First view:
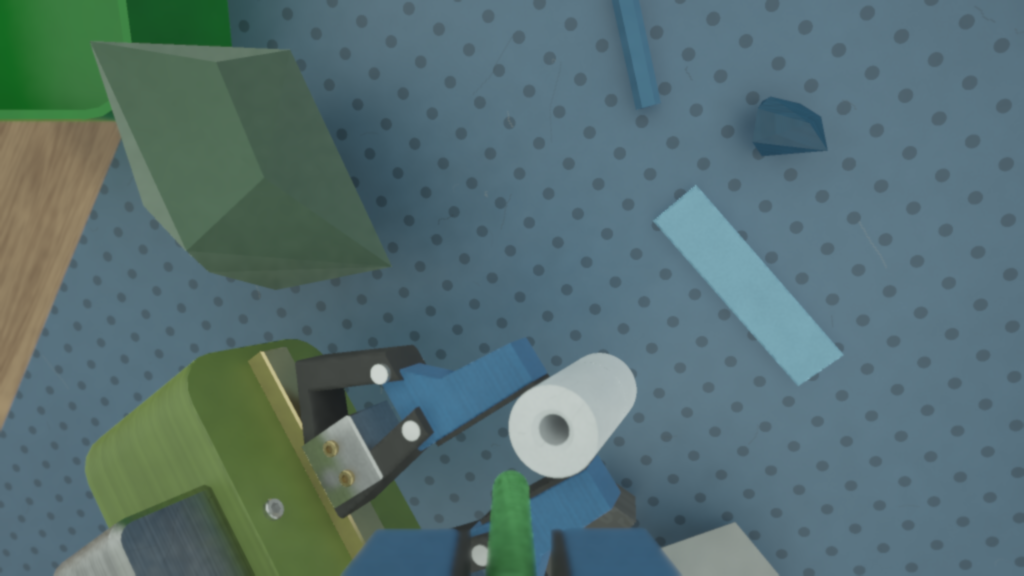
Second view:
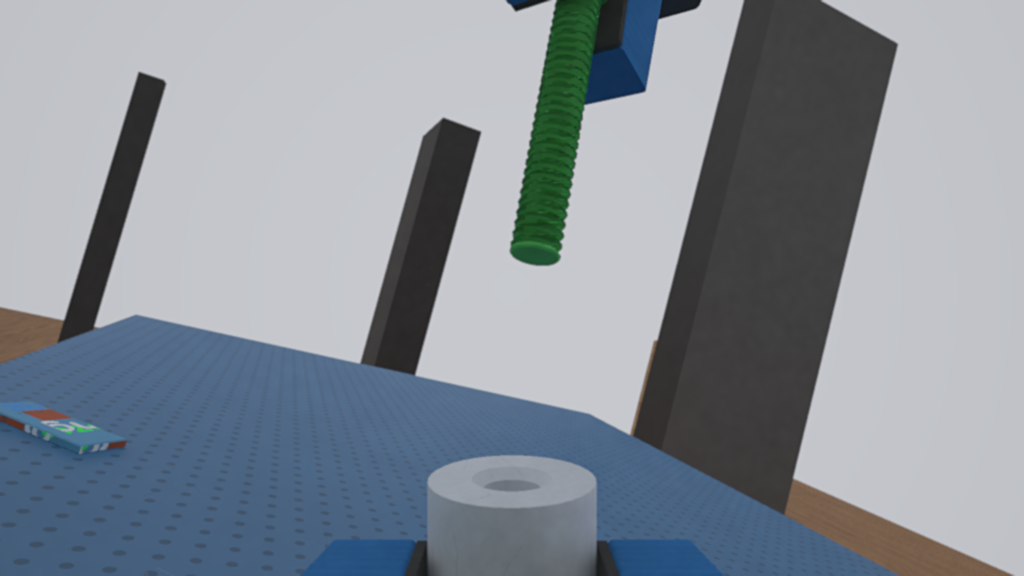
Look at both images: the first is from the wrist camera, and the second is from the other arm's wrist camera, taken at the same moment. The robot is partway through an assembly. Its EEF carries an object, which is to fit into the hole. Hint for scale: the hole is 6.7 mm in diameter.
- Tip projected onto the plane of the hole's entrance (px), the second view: (534, 480)
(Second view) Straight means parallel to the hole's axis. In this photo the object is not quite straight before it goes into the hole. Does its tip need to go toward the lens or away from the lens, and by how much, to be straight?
Away from the lens, 19.2°
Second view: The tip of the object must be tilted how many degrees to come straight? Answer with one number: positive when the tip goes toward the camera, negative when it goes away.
-19.2°
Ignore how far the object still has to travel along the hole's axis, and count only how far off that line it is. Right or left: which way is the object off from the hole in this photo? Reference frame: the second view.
It's off to the right.
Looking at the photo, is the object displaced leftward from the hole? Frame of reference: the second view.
No
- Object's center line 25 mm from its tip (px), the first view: (511, 554)
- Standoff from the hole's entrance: 25.0 mm
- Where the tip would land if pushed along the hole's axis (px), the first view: (555, 444)
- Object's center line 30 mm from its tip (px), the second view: (571, 40)
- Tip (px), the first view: (510, 487)
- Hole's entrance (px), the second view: (512, 478)
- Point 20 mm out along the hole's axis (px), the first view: (517, 462)
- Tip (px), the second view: (534, 256)
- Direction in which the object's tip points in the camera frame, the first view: [0.00, -0.01, 1.00]
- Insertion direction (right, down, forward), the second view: [0.00, 1.00, 0.00]
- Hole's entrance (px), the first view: (552, 431)
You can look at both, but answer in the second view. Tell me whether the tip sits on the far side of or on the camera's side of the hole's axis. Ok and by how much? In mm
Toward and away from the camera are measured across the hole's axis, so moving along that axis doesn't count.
Camera's side, 0.9 mm
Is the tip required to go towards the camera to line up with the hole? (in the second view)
No
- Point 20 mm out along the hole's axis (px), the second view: (512, 301)
